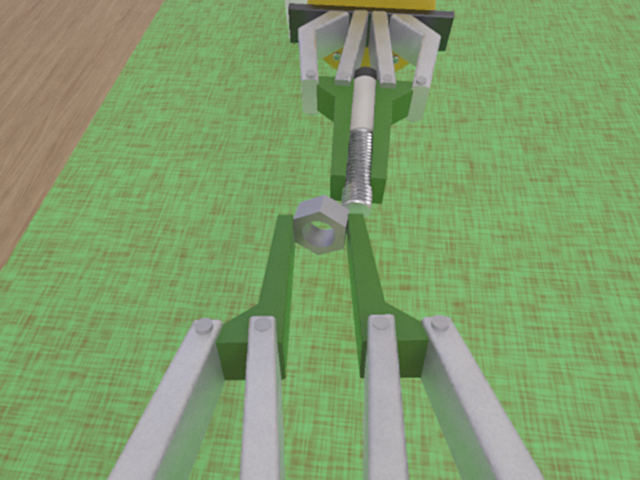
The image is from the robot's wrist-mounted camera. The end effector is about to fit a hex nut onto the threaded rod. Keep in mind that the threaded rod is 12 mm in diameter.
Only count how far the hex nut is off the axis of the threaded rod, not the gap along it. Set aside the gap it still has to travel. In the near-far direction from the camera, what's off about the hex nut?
It's too far from the camera.
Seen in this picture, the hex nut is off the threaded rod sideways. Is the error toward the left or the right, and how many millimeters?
Toward the left, 12.1 mm
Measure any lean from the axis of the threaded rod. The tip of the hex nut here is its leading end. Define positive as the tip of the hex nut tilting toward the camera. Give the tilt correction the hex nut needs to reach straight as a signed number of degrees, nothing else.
13
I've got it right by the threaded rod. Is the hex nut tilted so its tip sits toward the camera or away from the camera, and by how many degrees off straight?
Tip away from the camera, 13°
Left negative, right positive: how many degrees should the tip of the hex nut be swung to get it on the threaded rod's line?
-6°
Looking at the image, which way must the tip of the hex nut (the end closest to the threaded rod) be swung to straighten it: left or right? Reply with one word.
left
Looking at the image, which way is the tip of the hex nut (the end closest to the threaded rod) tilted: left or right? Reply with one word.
right
